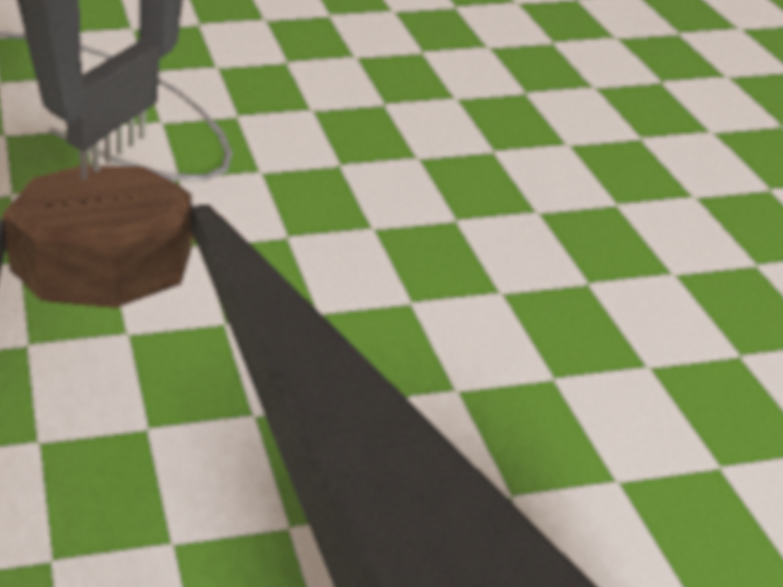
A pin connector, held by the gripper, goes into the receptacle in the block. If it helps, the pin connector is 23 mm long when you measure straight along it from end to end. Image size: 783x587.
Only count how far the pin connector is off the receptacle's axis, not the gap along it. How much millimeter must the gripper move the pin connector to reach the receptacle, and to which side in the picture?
5.3 mm to the left
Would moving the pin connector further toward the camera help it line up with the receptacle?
Yes
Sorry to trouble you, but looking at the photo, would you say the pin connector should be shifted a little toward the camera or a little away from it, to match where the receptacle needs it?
toward
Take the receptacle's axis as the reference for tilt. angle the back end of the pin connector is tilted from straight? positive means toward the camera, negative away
+19°
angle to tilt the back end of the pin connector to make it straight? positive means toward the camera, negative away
-19°
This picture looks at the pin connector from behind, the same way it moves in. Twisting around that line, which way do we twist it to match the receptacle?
Clockwise.
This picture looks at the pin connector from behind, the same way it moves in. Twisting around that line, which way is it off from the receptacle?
Counterclockwise.
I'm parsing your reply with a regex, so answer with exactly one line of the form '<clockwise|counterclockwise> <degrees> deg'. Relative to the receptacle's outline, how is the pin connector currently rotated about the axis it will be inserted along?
counterclockwise 38 deg
